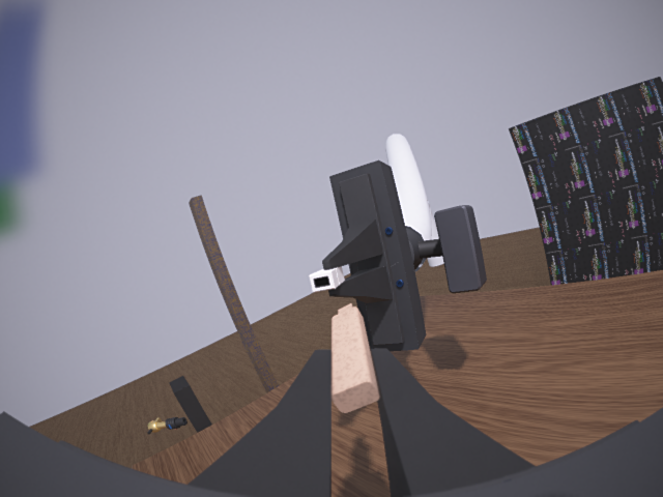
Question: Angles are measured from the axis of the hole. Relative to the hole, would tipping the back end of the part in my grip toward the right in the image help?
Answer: No

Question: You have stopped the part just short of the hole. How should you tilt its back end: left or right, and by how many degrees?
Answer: Left, 12°

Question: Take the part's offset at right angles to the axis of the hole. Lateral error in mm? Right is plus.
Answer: 12.4 mm

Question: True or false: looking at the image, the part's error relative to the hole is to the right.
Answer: True

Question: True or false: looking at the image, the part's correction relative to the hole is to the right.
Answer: False

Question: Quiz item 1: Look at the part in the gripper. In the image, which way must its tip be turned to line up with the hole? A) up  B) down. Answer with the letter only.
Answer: B

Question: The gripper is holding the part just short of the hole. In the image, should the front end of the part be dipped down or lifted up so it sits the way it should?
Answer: down

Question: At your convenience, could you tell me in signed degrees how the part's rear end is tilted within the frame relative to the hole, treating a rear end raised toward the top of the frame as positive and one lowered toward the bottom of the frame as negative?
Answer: -11°

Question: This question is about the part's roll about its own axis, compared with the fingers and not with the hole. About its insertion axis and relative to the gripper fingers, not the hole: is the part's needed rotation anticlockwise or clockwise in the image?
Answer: clockwise

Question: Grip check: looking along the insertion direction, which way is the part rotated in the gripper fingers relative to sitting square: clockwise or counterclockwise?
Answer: Counterclockwise

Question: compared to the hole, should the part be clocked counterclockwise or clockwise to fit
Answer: clockwise

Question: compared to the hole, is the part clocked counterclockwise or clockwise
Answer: counterclockwise

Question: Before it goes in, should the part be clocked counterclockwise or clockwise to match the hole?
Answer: clockwise

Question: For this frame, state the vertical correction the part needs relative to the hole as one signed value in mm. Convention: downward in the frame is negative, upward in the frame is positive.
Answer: +9.8 mm
